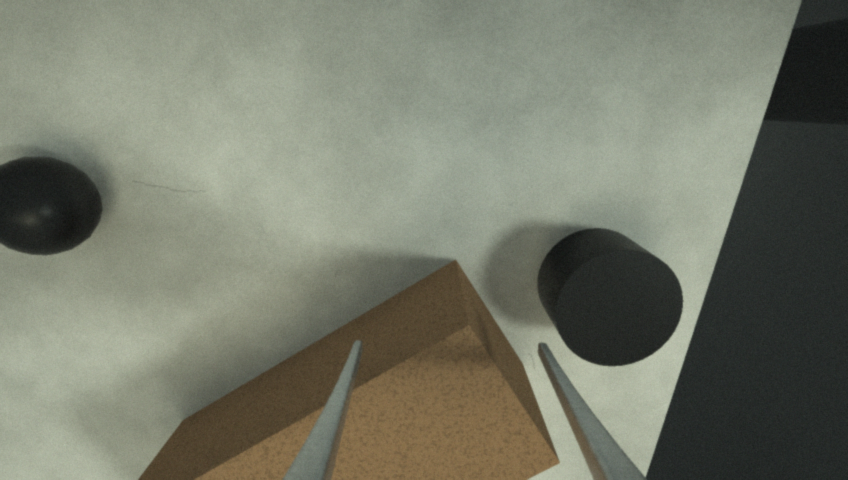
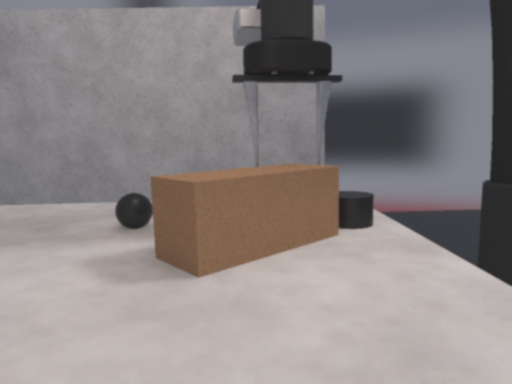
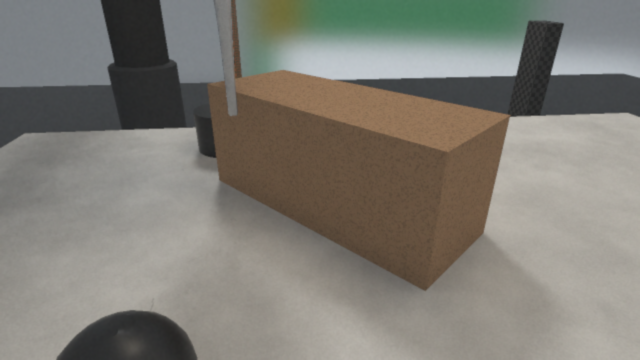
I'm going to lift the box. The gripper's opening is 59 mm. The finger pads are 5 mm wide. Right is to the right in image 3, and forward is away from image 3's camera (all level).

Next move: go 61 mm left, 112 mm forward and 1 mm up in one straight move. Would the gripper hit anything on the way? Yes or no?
Yes
